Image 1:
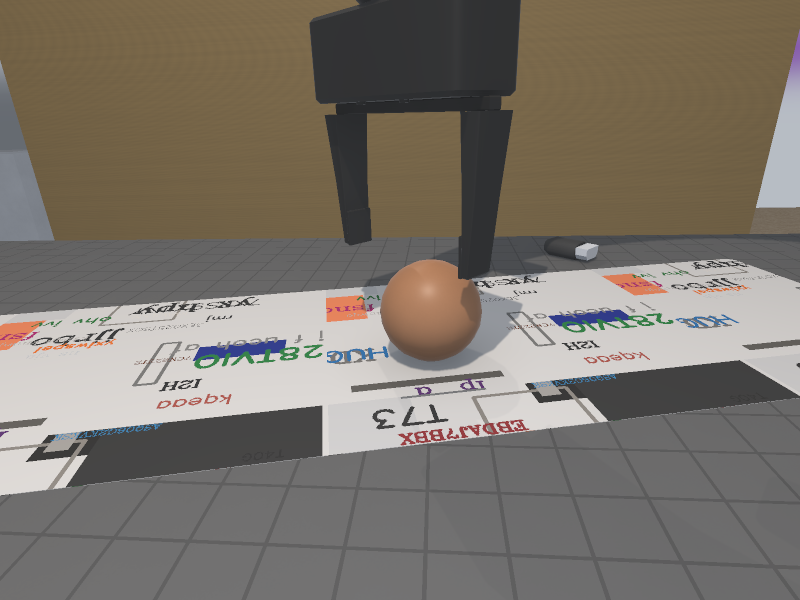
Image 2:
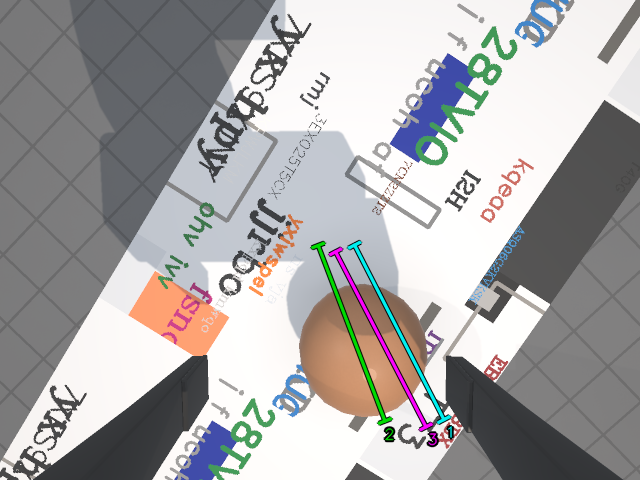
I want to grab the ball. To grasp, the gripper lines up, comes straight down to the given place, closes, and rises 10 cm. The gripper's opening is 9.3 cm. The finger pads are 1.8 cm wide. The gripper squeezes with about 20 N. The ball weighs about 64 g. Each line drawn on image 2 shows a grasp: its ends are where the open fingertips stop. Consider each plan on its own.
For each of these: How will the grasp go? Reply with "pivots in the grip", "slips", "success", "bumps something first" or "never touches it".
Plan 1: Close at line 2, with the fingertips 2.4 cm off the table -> success
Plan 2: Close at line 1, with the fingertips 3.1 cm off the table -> success
